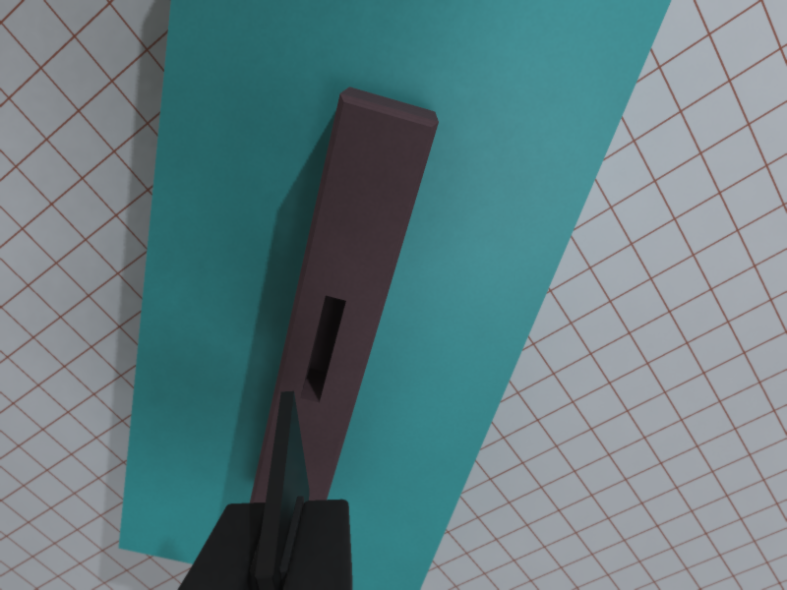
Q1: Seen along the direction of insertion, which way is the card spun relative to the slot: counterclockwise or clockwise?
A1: It's spun counterclockwise.
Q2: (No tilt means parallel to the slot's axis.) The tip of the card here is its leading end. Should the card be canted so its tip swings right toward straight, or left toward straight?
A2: Right
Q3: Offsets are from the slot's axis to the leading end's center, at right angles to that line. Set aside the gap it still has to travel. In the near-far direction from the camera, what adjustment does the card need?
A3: Move it nearer the camera.
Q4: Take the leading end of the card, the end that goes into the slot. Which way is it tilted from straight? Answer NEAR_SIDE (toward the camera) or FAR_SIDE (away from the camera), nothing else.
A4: NEAR_SIDE
